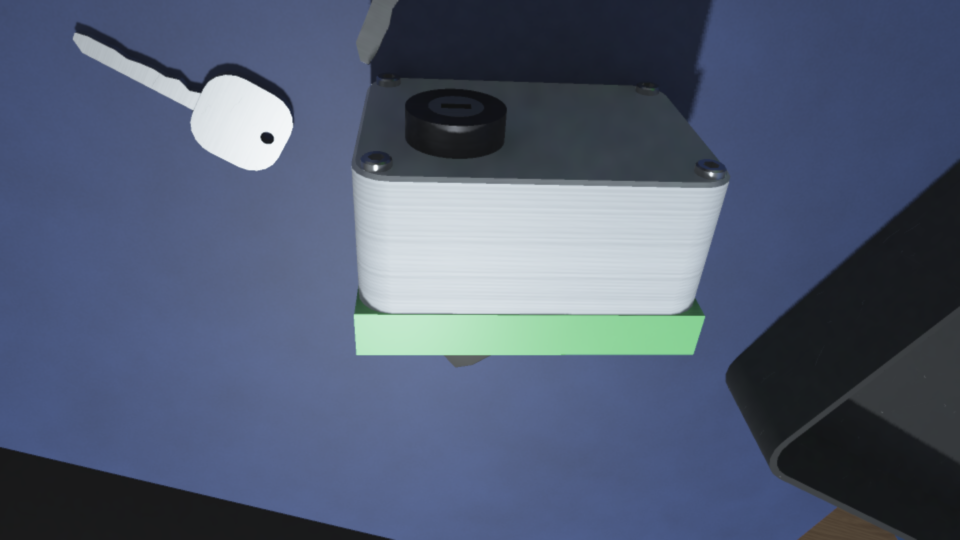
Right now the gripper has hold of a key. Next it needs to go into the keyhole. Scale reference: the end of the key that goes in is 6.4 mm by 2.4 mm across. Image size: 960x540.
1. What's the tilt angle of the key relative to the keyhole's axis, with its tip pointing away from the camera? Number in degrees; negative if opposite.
-23
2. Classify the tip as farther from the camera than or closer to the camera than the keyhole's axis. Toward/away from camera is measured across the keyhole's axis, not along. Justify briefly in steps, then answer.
Tip at [364, 62], keyhole at [456, 106]
Gap along the axis ≈ 7.5 mm
Pushed straight in, it lands at [365, 95]
Its miss has a component of 8.6 px farther from the camera
Scale that way ≈ 1.61 px/mm
Offset = 8.6 / 1.61 = 5.3 mm
Final answer: farther
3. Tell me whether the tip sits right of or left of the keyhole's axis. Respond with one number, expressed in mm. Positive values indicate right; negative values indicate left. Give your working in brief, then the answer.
Tip at [364, 62], keyhole at [456, 106]
Gap along the axis ≈ 7.5 mm
Pushed straight in, it lands at [365, 95]
Its miss has a component of 90.2 px left
Scale that way ≈ 4.48 px/mm
Offset = 90.2 / 4.48 = 20.1 mm
Final answer: -20.1
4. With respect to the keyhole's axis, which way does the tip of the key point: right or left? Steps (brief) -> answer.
Tip at [364, 62]
10 mm back along its center line: [381, 19]
If it were straight, that would be at [362, 15]
The difference has a component of 18.5 px right
At about 4.72 px/mm, that's 18.5 / 4.72 = 3.9 mm
Its back end leans asin(3.9 / 10) = 23° that way, so its tip points left
Final answer: left
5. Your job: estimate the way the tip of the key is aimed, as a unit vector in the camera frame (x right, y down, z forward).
[-0.41, 0.90, 0.15]
